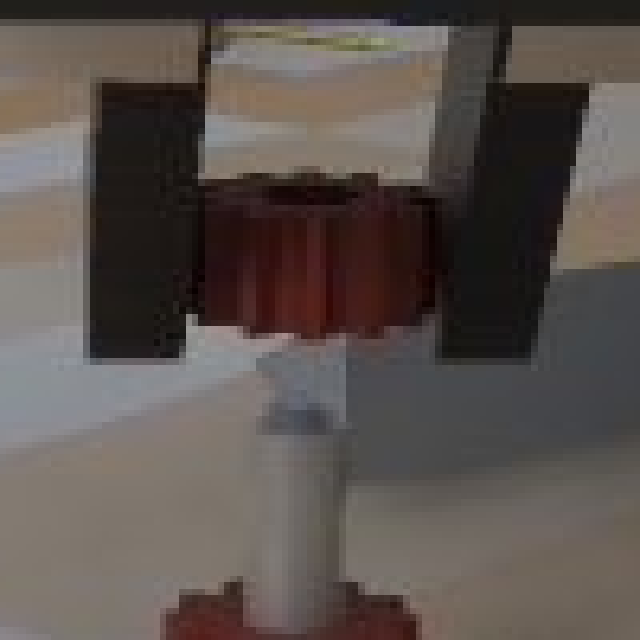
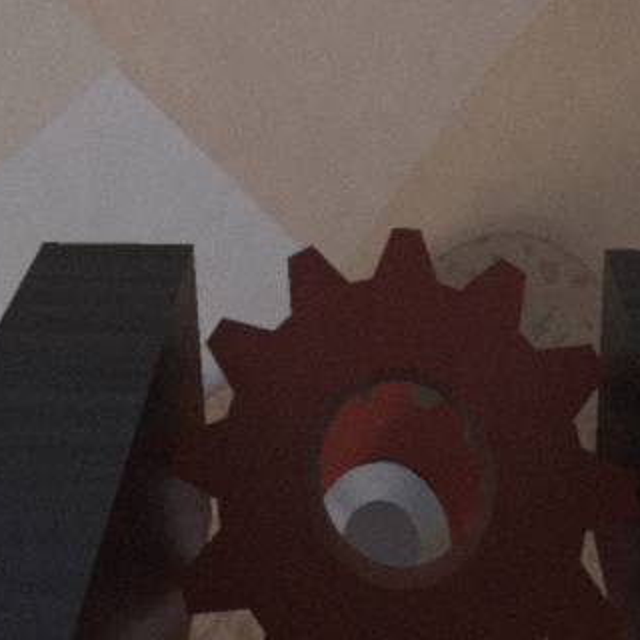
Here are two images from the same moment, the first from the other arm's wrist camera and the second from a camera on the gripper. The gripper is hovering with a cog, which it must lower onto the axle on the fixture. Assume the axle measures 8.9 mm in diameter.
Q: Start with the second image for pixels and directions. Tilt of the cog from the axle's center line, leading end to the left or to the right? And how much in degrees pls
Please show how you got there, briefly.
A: Leading end at [399, 470]
10 mm back along its center line: [399, 473]
If it were straight, that would be at [399, 473]
The difference has a component of 0.0 px to the right
At about 20.19 px/mm, that's 0.0 / 20.19 = 0.0 mm
Its back end leans asin(0.0 / 10) = 0° that way
Final answer: 0 degrees
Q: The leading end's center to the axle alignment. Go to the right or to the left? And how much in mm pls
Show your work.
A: Leading end at [399, 470], axle at [380, 546]
Gap along the axis ≈ 7.2 mm
Pushed straight on, it lands at [399, 468]
Its miss has a component of 20.7 px to the right
Scale that way ≈ 15.79 px/mm
Offset = 20.7 / 15.79 = 1.3 mm
Final answer: left, 1.3 mm
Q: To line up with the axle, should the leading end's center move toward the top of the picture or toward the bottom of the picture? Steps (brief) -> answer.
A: Leading end at [399, 470], axle at [380, 546]
Gap along the axis ≈ 7.2 mm
Pushed straight on, it lands at [399, 468]
Its miss has a component of 77.7 px toward the top of the picture
Scale that way ≈ 18.65 px/mm
Offset = 77.7 / 18.65 = 4.2 mm
Final answer: down
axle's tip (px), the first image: [296, 401]
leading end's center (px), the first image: [308, 310]
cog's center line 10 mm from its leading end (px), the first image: [311, 202]
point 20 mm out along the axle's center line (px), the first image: [302, 180]
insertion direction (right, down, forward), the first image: [-0.03, 1.00, 0.08]
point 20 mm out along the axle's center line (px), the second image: [373, 581]
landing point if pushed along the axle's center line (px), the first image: [306, 389]
